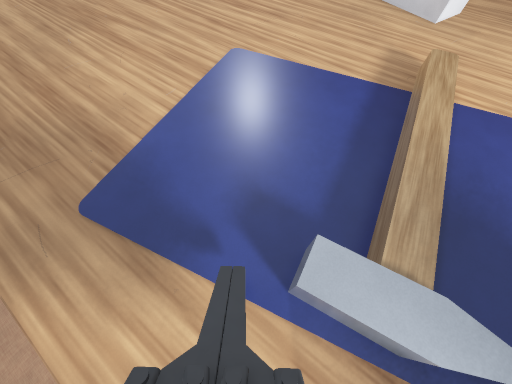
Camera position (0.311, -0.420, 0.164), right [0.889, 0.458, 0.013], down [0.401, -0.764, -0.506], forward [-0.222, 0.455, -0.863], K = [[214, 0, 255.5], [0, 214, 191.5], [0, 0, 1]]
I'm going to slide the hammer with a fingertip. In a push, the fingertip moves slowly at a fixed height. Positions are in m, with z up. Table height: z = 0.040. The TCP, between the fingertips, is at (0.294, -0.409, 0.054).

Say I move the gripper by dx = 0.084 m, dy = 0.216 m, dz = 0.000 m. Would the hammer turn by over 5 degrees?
Yes

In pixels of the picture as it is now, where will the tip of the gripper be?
(445, 85)

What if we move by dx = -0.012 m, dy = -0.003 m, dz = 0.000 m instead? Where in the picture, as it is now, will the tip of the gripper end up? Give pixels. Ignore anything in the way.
(209, 268)
